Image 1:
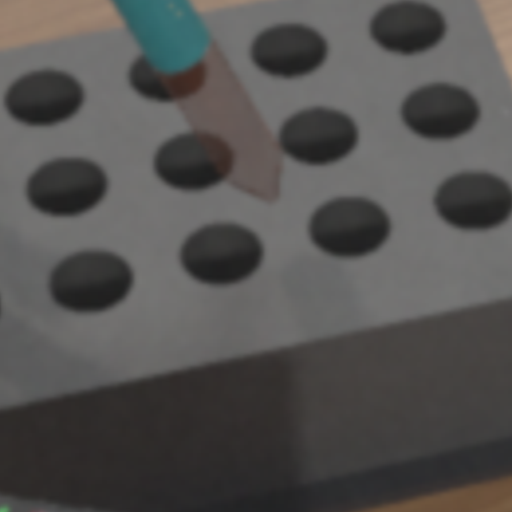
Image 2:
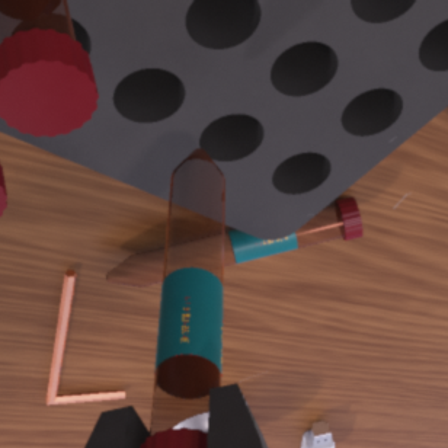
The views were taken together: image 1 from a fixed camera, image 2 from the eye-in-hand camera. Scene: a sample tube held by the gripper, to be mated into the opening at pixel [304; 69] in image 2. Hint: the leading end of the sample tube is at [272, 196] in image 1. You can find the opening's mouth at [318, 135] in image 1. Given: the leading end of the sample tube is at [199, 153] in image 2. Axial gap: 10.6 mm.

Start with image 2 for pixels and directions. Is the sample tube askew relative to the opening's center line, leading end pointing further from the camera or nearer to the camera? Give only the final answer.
Further

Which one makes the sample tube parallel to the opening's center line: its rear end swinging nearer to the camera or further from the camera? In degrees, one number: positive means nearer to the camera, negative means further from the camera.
-17

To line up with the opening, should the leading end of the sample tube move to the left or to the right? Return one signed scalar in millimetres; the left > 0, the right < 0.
-24.2

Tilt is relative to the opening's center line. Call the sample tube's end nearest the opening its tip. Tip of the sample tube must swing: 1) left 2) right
1

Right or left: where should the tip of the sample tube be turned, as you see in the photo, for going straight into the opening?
left

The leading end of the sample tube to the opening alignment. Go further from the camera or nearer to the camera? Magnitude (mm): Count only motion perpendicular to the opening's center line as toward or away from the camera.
1.3 mm nearer
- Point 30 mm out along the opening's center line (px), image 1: [312, 8]
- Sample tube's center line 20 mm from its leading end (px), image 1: [225, 120]
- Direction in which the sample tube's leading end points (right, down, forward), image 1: [0.29, 0.61, 0.74]
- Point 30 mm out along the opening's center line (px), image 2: [347, 188]
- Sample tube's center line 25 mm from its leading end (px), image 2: [195, 237]
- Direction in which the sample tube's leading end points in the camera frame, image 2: [-0.06, -0.76, 0.65]
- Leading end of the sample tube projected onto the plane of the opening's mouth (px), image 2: [188, 113]
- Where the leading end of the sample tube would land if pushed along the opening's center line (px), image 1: [275, 239]

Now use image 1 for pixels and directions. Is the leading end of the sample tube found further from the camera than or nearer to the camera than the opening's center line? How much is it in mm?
22.9 mm nearer

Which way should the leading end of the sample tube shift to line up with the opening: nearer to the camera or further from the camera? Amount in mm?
22.9 mm further

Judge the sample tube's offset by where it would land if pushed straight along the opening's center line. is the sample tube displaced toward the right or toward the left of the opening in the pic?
toward the left

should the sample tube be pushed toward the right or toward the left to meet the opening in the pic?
toward the right
